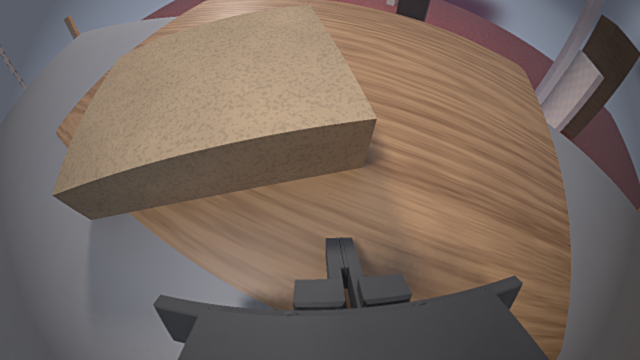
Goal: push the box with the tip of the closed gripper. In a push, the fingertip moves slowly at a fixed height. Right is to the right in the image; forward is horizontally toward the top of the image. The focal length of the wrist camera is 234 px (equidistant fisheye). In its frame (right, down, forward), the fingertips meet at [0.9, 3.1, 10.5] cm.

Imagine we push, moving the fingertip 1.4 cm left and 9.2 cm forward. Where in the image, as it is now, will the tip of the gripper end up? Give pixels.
[311, 106]

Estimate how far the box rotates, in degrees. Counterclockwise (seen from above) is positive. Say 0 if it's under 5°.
19
